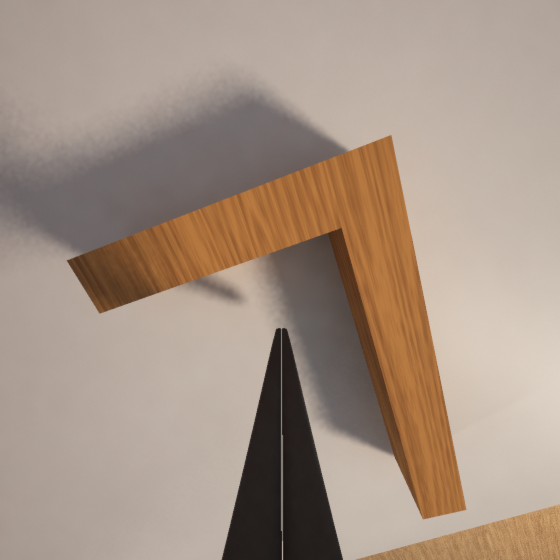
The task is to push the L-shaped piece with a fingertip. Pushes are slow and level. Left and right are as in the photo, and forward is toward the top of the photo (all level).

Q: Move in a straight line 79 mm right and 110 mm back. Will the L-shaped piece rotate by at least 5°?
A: No.

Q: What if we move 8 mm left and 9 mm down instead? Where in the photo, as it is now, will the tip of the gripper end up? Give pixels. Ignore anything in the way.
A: [264, 323]
